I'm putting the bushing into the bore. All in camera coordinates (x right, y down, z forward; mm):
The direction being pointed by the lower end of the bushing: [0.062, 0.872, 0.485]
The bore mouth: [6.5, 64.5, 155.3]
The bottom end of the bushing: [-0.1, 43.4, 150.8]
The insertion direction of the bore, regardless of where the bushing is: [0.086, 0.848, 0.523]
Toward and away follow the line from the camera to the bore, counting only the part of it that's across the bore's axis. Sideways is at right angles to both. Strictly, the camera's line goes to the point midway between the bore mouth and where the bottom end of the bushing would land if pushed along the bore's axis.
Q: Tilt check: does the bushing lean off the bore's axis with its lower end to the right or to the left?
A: Left
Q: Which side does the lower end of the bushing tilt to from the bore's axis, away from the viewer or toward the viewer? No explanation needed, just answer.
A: Toward
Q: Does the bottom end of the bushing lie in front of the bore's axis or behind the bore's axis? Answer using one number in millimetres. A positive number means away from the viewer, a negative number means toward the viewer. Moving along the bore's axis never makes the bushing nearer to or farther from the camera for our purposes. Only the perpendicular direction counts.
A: 7.5
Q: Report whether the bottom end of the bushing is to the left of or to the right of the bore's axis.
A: Left
